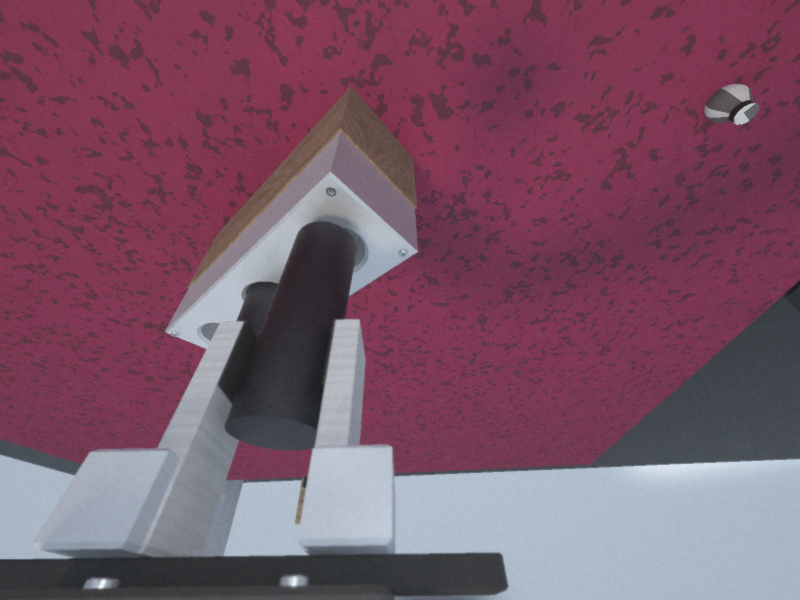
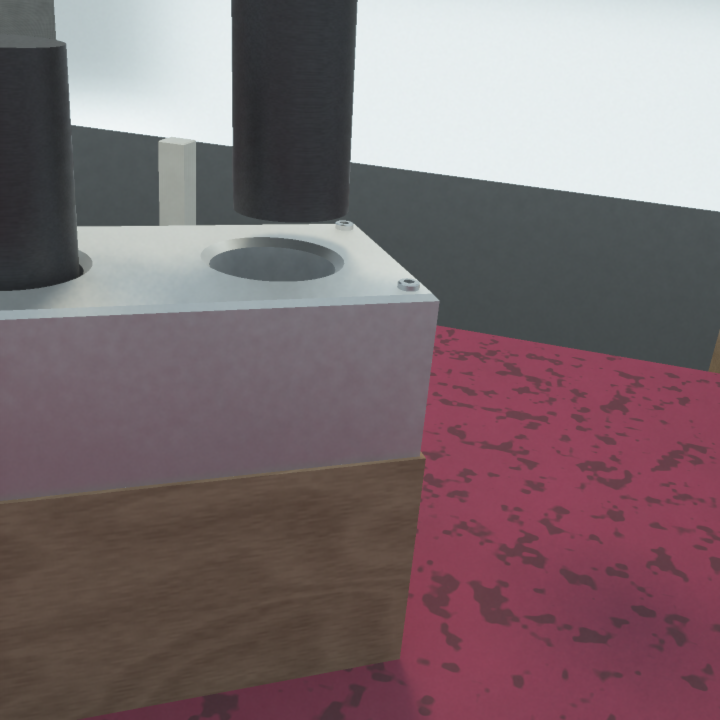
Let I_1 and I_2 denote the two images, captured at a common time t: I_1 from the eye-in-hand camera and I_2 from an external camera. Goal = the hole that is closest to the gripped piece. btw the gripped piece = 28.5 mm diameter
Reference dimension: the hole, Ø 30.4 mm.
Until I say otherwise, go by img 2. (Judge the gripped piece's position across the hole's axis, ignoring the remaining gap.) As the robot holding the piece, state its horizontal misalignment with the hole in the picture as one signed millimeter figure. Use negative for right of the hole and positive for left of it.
-3.8 mm
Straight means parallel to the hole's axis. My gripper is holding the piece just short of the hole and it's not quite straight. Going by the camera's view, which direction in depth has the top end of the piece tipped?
Away from the camera
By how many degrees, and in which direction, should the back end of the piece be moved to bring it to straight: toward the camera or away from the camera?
2°, toward the camera
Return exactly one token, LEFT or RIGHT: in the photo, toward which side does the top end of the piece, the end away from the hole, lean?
LEFT
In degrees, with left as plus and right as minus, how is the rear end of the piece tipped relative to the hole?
+2°
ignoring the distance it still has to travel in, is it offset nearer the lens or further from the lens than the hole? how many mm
further from the lens, 10.9 mm
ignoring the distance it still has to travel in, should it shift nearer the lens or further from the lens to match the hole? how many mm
nearer the lens, 10.9 mm
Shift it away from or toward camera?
Toward
